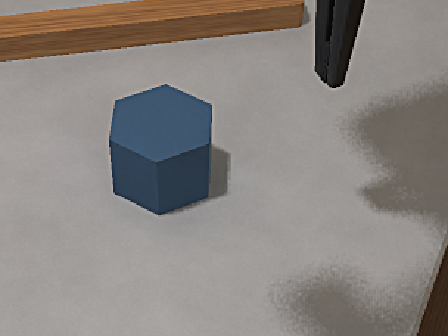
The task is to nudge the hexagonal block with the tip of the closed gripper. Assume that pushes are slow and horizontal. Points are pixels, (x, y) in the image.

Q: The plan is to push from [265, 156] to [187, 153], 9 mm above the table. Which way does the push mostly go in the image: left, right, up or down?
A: left

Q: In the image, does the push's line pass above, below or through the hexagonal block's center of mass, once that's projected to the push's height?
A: Above it

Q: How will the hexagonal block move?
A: It slides, and turns counterclockwise by about 20° (seen from above).
